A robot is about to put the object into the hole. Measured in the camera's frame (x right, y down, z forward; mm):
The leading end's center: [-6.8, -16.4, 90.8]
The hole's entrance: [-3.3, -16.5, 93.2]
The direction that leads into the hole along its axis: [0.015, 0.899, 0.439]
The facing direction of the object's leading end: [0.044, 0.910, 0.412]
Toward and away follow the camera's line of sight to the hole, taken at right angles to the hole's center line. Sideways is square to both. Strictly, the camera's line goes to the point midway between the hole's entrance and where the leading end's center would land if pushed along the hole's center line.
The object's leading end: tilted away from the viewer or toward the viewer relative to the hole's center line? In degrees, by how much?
Toward, 2°
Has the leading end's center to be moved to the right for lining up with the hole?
Yes
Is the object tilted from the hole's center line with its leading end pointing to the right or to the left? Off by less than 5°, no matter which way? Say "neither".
neither
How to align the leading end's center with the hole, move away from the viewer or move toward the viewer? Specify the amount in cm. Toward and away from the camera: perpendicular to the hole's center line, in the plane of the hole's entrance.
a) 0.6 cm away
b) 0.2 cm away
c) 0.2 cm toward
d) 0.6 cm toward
b
